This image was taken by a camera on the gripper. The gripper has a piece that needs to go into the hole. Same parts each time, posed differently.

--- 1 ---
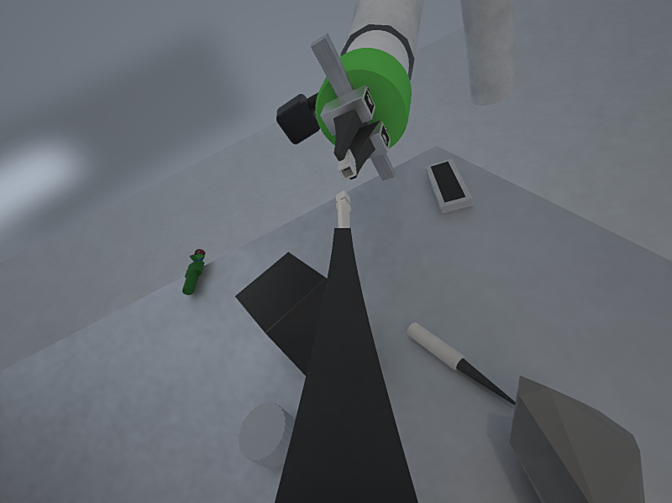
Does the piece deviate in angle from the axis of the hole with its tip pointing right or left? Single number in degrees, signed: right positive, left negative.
-1
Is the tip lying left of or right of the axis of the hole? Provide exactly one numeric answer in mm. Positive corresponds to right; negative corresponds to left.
-3.2
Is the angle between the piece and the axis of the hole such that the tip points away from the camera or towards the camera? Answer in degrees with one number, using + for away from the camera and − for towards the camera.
-2
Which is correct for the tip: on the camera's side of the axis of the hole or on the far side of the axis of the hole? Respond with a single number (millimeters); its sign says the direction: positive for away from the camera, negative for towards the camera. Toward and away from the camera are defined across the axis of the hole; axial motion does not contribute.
2.5
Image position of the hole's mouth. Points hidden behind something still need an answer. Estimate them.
[347, 172]

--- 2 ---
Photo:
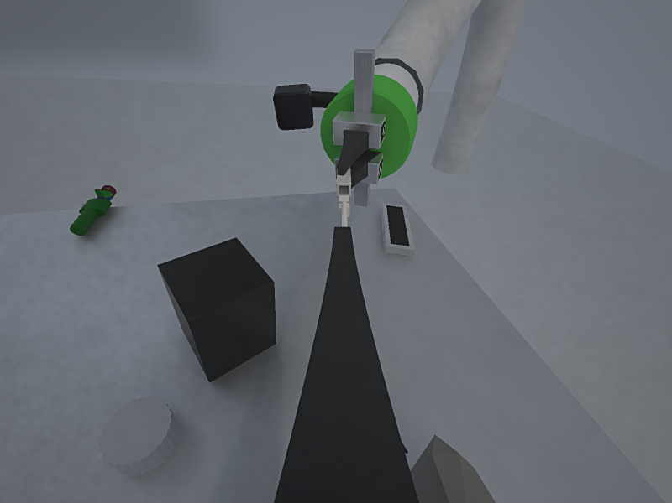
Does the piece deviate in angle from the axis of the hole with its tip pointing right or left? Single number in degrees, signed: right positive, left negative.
0
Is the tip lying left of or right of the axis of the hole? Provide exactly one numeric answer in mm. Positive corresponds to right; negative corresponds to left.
0.0
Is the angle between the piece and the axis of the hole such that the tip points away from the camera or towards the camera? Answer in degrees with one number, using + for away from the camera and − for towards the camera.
0
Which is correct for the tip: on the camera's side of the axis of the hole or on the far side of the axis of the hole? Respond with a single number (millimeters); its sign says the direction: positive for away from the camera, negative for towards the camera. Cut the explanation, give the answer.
0.0
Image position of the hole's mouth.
[343, 190]

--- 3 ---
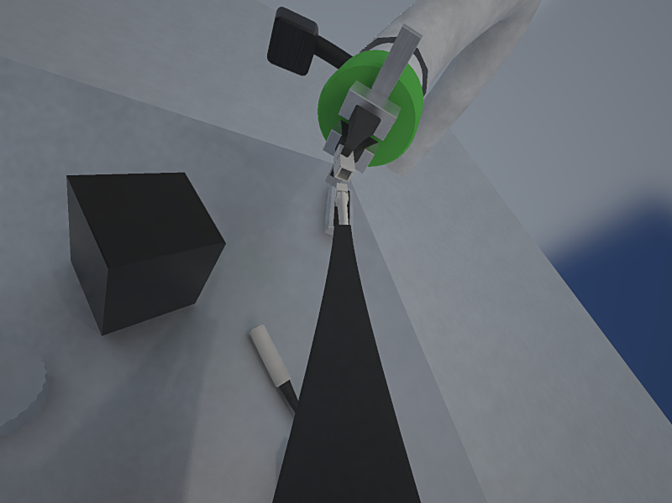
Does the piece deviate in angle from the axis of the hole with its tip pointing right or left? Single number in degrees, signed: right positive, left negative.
-1
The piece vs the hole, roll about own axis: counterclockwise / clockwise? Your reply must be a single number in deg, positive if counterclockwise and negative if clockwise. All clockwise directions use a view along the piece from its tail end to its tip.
13
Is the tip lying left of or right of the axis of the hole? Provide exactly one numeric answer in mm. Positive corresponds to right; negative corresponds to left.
-2.4
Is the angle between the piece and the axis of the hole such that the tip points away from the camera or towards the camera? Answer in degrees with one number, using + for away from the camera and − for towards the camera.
0
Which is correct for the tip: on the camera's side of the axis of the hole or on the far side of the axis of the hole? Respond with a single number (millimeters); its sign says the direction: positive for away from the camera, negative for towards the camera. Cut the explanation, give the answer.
6.8
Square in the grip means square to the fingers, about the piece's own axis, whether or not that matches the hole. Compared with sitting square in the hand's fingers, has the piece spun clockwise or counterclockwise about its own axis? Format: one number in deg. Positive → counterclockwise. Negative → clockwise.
-12
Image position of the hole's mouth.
[344, 174]

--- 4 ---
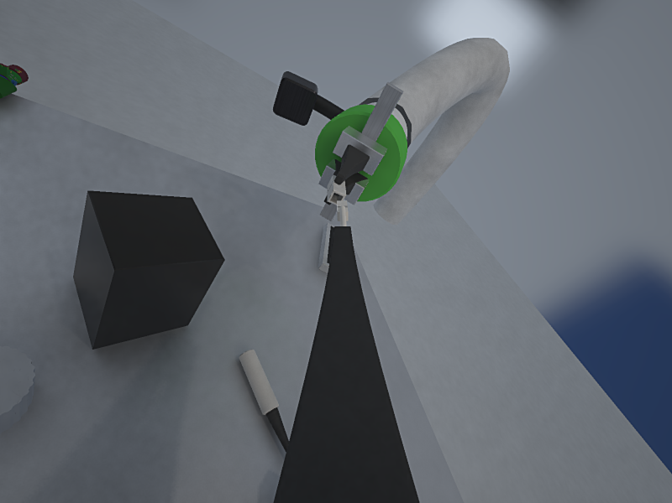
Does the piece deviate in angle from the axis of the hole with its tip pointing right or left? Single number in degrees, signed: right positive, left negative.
0
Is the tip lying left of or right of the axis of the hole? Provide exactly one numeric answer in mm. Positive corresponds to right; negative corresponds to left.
2.9
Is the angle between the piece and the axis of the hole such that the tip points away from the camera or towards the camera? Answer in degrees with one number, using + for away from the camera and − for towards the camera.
0
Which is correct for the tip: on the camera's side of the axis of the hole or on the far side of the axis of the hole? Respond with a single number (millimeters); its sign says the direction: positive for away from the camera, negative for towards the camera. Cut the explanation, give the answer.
-1.1
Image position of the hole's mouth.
[336, 198]

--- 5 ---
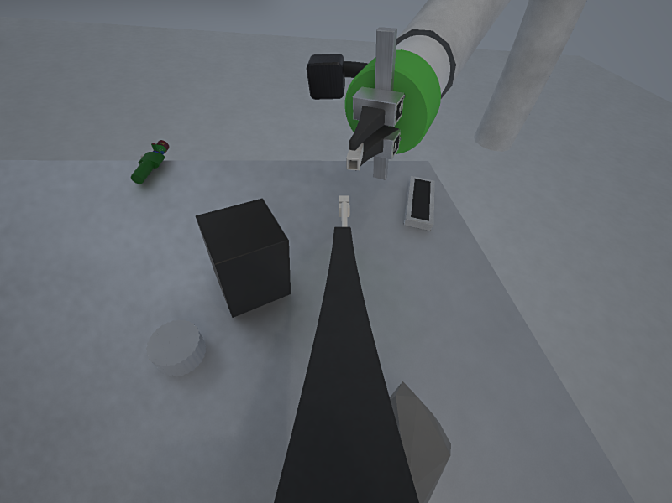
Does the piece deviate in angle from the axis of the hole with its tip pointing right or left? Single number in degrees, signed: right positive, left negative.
-8
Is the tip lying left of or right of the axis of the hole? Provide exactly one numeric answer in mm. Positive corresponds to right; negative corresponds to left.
0.5
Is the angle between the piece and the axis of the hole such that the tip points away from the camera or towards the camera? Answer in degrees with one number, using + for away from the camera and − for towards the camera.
8
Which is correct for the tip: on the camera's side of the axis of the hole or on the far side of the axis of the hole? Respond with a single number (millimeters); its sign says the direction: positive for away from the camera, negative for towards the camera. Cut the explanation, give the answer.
-1.1
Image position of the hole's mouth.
[352, 164]

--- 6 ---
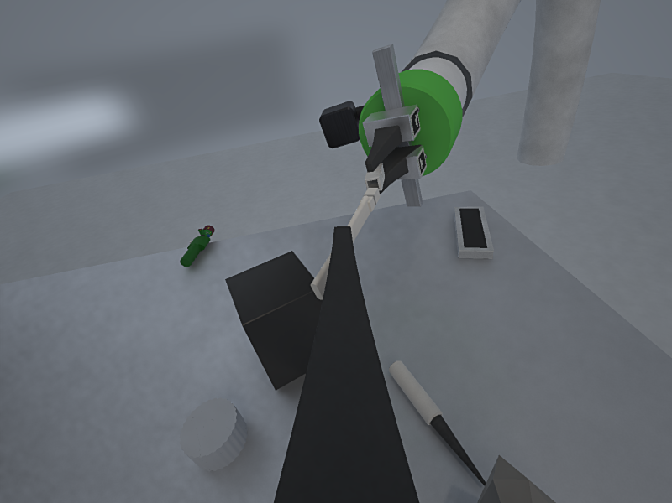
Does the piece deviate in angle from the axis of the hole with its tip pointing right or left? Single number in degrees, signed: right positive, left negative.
10
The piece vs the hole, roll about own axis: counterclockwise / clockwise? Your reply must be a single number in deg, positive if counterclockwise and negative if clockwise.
-1
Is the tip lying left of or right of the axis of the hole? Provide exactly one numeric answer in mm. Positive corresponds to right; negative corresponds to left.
1.7
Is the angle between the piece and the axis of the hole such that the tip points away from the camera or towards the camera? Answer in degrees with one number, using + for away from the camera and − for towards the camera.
-14
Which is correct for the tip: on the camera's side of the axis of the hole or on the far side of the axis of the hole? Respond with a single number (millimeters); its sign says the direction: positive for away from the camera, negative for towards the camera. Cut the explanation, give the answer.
-2.8
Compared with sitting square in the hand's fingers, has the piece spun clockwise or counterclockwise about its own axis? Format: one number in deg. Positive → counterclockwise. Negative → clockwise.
15
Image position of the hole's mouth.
[373, 185]

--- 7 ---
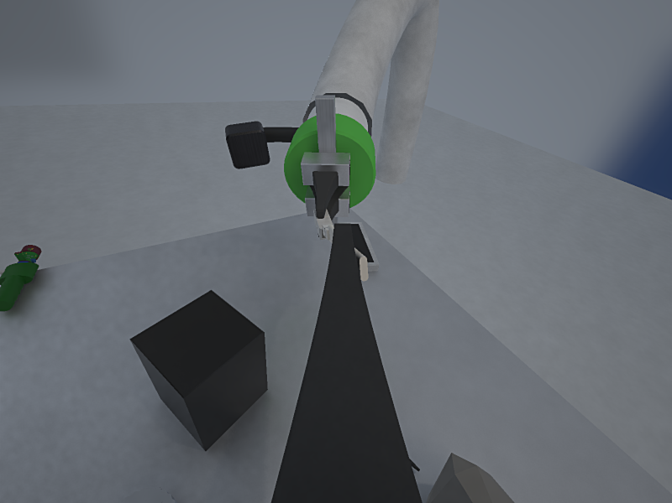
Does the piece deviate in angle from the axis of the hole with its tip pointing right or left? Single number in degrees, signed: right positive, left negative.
-6
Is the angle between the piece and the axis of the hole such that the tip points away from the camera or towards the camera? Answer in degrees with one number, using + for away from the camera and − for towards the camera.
20
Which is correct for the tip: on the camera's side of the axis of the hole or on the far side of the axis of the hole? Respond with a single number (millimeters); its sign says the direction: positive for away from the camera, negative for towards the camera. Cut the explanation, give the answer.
-4.0
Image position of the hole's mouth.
[327, 233]

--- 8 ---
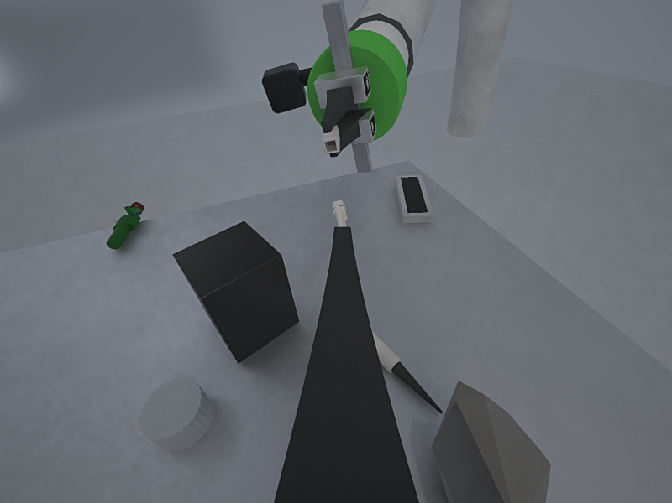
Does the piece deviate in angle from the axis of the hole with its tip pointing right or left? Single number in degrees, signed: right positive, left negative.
-4
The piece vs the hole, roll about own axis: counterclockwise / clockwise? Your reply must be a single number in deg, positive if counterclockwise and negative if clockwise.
9
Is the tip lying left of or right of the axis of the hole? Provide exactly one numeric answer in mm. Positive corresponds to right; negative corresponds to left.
5.7
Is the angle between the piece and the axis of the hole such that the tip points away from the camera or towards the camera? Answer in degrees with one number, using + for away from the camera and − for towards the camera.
3
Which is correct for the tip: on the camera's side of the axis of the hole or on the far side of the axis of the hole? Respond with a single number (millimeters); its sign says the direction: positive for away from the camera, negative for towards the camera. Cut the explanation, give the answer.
24.8
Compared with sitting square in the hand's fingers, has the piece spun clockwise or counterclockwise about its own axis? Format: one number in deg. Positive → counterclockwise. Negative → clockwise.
19
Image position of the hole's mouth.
[331, 146]
